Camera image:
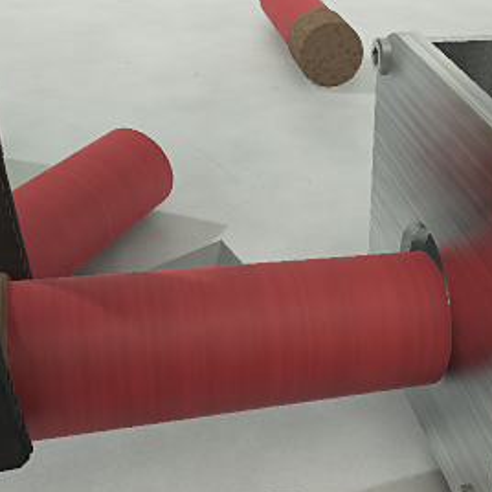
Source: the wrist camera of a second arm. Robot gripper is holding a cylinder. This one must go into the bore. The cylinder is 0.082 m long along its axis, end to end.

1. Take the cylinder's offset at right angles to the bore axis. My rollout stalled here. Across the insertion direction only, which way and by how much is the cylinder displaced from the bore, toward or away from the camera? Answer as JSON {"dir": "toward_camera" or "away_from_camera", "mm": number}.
{"dir": "toward_camera", "mm": 2.2}
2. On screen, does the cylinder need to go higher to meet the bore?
Yes
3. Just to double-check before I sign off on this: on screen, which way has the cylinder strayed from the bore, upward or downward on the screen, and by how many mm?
Downward, 3.5 mm
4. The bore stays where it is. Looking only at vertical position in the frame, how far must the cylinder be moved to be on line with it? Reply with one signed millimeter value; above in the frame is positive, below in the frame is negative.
+3.5 mm
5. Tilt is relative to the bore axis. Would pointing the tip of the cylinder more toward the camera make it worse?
No
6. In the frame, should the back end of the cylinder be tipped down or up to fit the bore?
down
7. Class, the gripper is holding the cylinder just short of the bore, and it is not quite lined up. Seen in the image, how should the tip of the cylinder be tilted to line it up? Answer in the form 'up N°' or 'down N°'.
up 2.0°
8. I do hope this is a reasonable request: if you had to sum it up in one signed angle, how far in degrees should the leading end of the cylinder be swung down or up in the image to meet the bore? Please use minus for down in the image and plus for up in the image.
+2.0°
